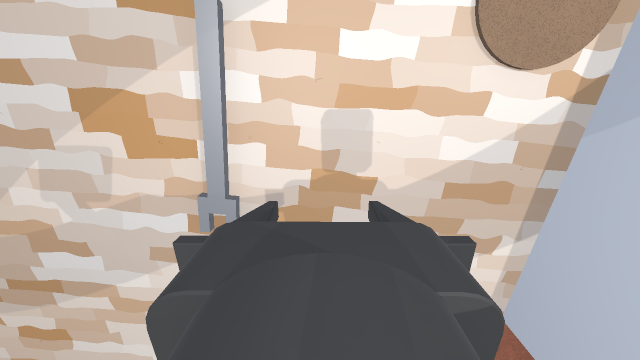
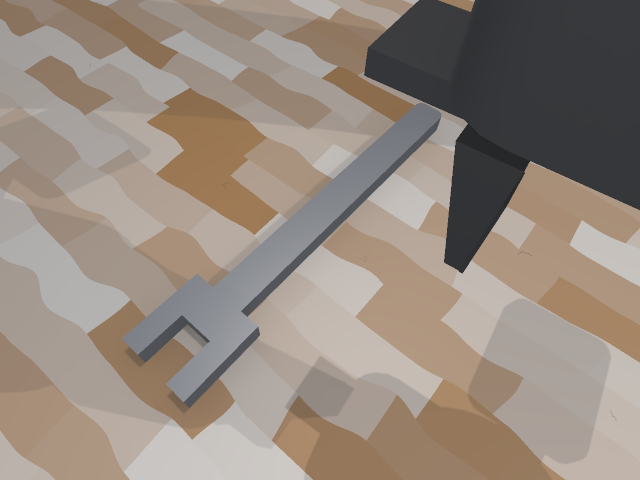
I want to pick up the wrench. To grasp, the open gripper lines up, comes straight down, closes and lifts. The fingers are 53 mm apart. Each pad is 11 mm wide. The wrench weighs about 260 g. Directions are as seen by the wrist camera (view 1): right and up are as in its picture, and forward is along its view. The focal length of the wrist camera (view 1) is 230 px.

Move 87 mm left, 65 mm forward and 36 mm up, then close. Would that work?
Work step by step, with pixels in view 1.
Open fingertips: [191, 157] and [252, 157]
Their height above the table: 6 mm
Way in: clear.
The fingers overlap it by 3 mm from their tips.
Width at the pads: 15 mm
Once gripped, the pads press on it head-on.
Weight: about 260 g
Center of mass: [215, 142], 13 mm horizontally from the middle of where it's gripped
The pads can hold that.
Answer: Yes
